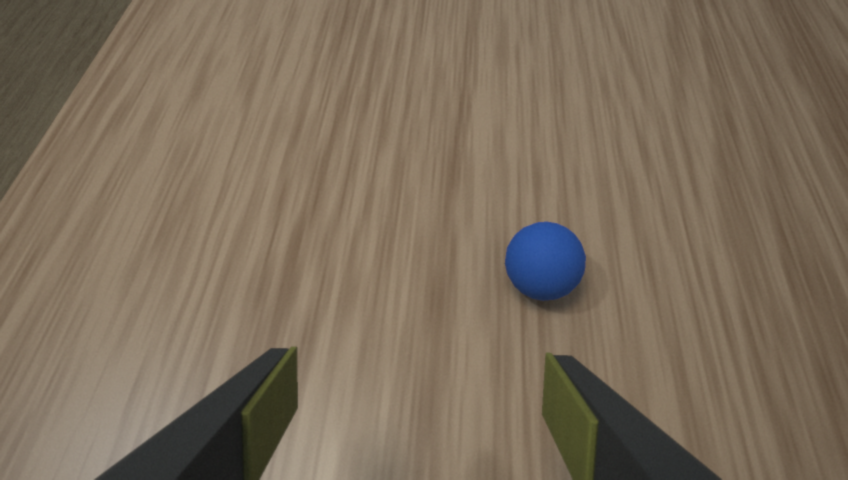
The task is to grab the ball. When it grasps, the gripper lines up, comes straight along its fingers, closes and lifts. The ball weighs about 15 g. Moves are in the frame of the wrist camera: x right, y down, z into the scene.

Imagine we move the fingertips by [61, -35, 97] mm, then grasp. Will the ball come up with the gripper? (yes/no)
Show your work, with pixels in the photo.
Open fingertips: [487, 240] and [626, 244]
Their height above the table: 26 mm
Way in: clear.
The fingers overlap it by 16 mm from their tips.
Width at the pads: 35 mm
Once gripped, the pads press on it about 15° from head-on.
Weight: about 15 g
Center of mass: [544, 261]
The pads can hold that.
Answer: yes

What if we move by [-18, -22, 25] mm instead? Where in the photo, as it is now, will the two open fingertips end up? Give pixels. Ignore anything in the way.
[259, 284] and [465, 289]

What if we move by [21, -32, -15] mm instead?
[373, 252] and [652, 259]

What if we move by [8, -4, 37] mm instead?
[349, 333] and [539, 338]

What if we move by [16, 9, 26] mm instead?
[372, 382] and [576, 388]
